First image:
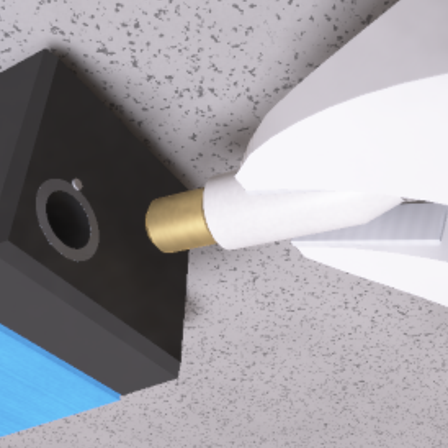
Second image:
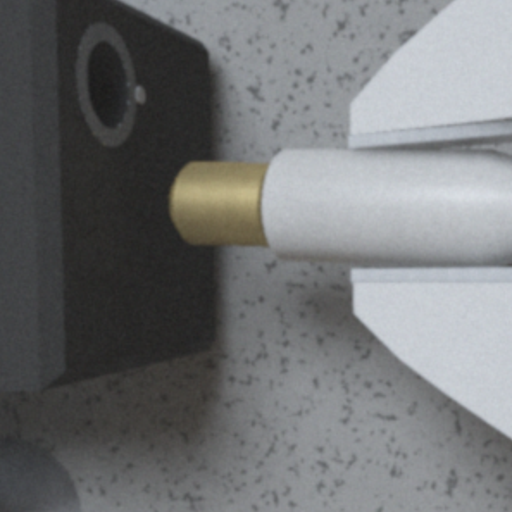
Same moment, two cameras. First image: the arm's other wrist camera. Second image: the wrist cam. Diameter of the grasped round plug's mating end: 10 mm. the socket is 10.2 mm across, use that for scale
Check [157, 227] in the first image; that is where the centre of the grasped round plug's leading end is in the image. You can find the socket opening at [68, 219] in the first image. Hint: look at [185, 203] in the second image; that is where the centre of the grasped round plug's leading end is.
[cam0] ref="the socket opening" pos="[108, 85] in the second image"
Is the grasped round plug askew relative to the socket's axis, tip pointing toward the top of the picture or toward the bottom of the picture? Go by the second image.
up
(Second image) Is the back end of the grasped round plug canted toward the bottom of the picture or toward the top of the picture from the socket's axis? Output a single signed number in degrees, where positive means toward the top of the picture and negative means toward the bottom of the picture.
-2
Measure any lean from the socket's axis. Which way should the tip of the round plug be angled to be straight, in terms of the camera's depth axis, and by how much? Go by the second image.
Toward the camera, 9°
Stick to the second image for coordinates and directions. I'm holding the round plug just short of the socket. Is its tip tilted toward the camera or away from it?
Away from the camera.
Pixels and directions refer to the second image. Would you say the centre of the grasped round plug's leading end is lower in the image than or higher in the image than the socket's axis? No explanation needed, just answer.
lower
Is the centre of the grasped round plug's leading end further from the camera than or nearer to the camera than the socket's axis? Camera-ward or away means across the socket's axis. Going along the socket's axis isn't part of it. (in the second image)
further
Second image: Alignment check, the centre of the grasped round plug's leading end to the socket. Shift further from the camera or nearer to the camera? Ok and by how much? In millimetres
4 mm nearer
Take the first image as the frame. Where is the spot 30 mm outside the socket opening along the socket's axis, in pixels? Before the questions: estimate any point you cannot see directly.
[222, 153]
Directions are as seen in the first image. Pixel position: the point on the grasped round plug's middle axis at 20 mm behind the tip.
[254, 205]
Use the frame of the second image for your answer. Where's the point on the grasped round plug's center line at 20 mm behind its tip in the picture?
[335, 206]
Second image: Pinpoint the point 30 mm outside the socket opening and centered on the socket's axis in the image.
[354, 72]
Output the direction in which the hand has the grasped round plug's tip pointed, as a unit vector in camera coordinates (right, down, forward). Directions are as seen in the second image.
[-0.94, -0.04, 0.33]
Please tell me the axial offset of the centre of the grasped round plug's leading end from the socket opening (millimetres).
7
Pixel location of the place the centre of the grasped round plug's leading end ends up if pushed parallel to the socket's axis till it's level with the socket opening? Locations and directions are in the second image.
[132, 204]
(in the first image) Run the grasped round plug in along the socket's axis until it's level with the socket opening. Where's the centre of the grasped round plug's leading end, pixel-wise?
[126, 239]
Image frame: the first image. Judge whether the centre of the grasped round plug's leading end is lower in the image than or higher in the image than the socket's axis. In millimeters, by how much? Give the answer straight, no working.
7 mm lower
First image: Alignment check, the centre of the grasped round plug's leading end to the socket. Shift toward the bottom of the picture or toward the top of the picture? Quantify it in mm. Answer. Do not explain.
7 mm up
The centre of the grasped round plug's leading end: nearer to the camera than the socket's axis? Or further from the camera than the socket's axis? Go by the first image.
further
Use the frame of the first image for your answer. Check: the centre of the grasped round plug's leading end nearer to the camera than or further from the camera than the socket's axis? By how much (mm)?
13 mm further
